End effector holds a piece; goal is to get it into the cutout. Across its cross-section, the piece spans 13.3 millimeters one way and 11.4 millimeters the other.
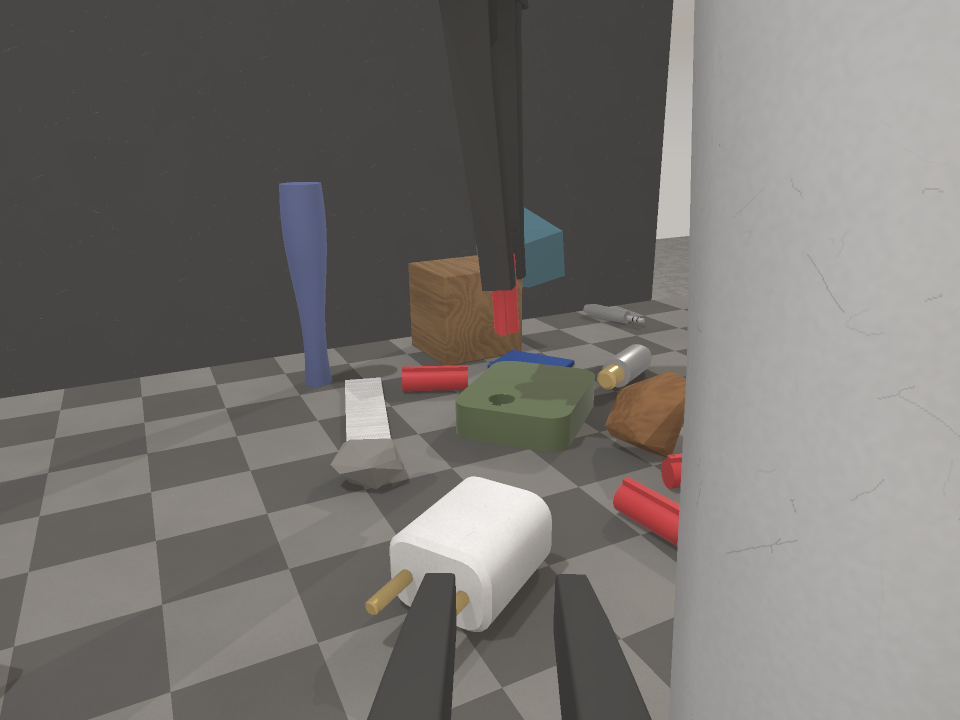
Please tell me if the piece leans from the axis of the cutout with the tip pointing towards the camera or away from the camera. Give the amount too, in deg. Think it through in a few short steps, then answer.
If it were straight, the piece would be seen about 73° from end-on
It's seen about 71° from end-on
Its upper end leans 73 - 71 = 2° towards the camera, so its tip points away from the camera
So: away, 2°
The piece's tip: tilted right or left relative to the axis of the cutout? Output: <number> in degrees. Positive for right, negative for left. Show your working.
Tip at (506, 330)
10 mm back along its center line: (505, 309)
If it were straight, that would be at (506, 309)
The difference has a component of 1.4 px left
At about 2.2 px/mm, that's 1.4 / 2.2 = 0.6 mm
Its upper end leans asin(0.6 / 10) = 3° that way, so its tip points right
So: 3
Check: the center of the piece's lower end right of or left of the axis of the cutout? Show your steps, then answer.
Tip at (506, 330), cutout at (501, 398)
Gap along the axis ≈ 29.9 mm
Pushed straight in, it lands at (506, 390)
Its miss has a component of 4.8 px right
Scale that way ≈ 2.14 px/mm
Offset = 4.8 / 2.14 = 2.2 mm
So: right
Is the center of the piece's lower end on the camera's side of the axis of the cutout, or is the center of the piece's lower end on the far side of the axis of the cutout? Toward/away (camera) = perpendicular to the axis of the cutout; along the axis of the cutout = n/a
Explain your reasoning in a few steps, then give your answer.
Tip at (506, 330), cutout at (501, 398)
Gap along the axis ≈ 29.9 mm
Pushed straight in, it lands at (506, 390)
Its miss has a component of 8.1 px away from the camera
Scale that way ≈ 0.8 px/mm
Offset = 8.1 / 0.8 = 10.1 mm
So: far side
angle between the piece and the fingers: 4°
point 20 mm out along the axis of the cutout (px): (501, 357)
